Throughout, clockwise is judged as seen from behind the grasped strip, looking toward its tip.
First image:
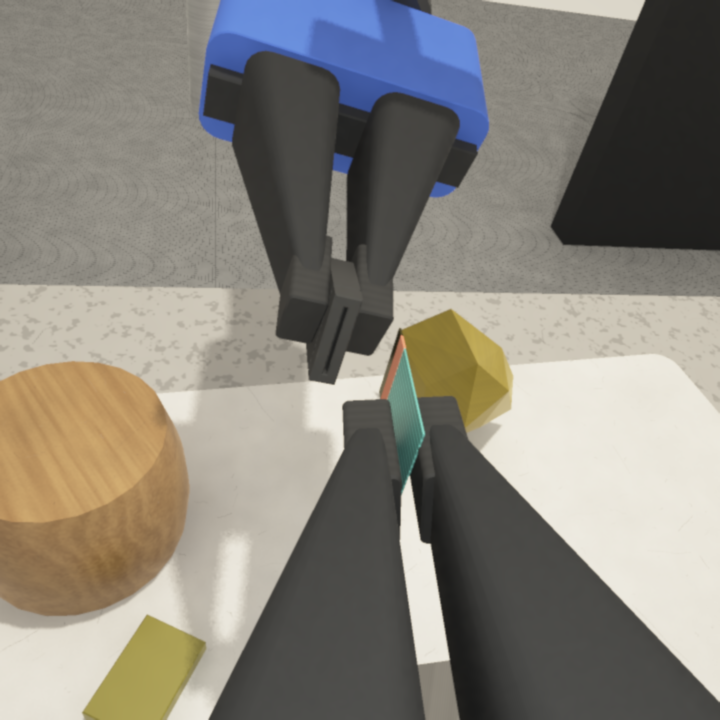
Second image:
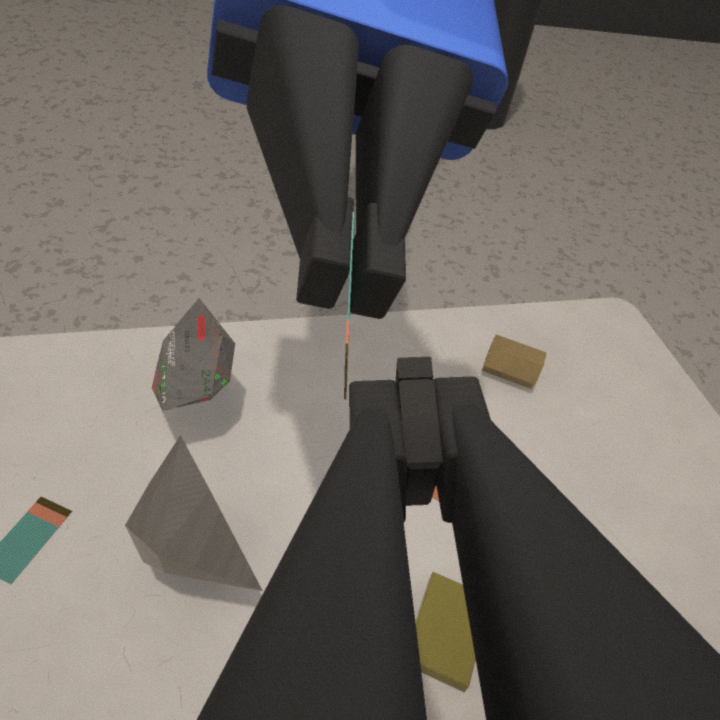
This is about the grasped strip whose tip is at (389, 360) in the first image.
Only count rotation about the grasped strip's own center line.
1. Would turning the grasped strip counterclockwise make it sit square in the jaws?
yes

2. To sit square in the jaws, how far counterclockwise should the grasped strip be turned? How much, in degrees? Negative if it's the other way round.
15
